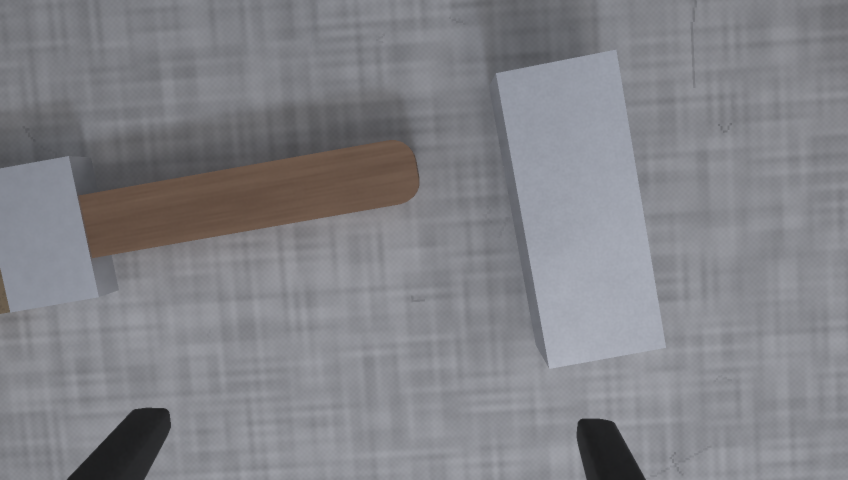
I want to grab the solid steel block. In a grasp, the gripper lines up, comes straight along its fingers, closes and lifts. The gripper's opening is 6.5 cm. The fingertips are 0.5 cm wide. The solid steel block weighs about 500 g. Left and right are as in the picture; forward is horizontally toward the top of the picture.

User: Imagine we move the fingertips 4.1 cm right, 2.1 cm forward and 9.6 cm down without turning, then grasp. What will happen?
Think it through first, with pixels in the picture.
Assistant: Open fingertips: (433, 238) and (660, 242)
Their height above the table: 0.6 cm
Way in: clear.
The fingers overlap it by 2.3 cm from their tips.
Width at the pads: 3.1 cm
Once gripped, the pads press on it about 5° from head-on.
Weight: about 500 g
Center of mass: (572, 210)
The pads can hold that.
Answer: It's held firmly, and lifts cleanly.

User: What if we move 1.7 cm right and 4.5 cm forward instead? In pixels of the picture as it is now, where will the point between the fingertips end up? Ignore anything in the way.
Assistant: (480, 137)
